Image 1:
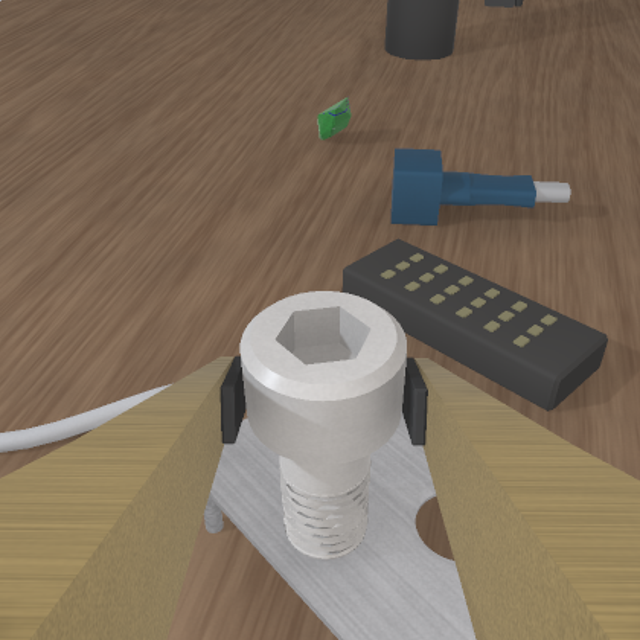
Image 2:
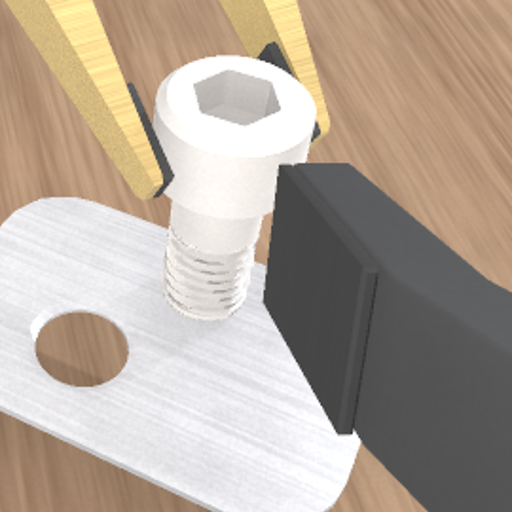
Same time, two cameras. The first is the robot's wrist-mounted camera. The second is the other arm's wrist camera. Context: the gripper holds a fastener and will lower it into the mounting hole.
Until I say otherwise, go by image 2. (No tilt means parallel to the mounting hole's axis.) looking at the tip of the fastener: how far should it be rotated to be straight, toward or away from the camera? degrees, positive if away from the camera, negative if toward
+3°

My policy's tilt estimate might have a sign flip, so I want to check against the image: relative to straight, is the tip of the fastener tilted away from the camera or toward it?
The tip is tilted toward the camera.

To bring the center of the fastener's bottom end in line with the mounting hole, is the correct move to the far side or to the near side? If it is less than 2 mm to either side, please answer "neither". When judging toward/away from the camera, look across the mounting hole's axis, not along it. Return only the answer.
near side

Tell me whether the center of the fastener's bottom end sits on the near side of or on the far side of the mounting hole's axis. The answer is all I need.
far side
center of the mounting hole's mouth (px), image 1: [460, 521]
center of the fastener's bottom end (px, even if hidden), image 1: [325, 525]
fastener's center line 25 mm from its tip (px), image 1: [324, 454]
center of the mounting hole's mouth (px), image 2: [81, 344]
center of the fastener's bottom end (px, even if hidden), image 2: [202, 290]
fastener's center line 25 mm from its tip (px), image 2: [215, 216]
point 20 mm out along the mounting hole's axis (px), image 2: [85, 290]
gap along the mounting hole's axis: 1 mm
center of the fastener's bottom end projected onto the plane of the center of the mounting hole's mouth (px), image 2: [202, 293]
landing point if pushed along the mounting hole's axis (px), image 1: [325, 529]

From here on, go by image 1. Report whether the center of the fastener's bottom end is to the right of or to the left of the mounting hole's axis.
left

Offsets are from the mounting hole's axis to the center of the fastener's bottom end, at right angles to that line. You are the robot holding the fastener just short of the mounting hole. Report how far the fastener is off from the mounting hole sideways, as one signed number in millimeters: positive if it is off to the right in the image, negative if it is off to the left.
-32 mm
